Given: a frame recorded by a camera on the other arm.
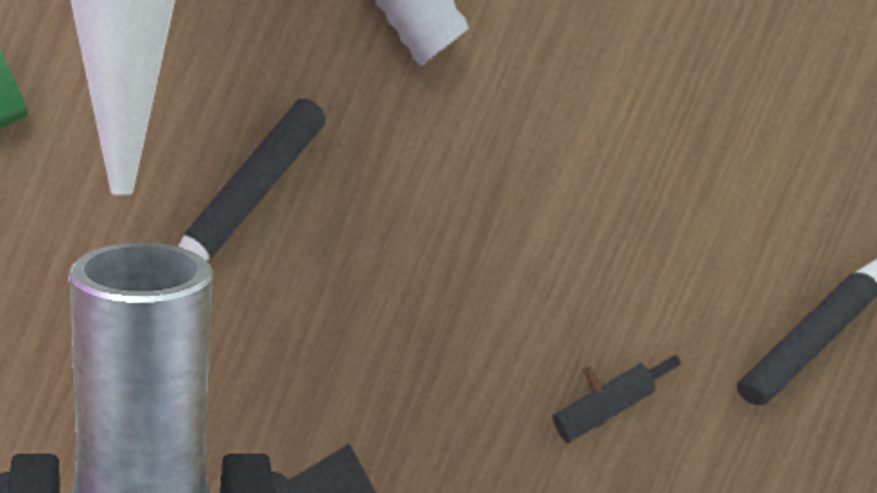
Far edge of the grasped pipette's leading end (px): [121, 191]
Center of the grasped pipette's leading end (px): [121, 193]

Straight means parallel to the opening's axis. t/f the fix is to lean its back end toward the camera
true
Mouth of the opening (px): [140, 268]

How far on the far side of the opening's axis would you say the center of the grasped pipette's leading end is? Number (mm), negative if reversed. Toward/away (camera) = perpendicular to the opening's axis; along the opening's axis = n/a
4.0
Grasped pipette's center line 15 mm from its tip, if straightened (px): [120, 31]

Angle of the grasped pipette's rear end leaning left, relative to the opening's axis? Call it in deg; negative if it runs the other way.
-1
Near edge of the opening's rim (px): [141, 291]
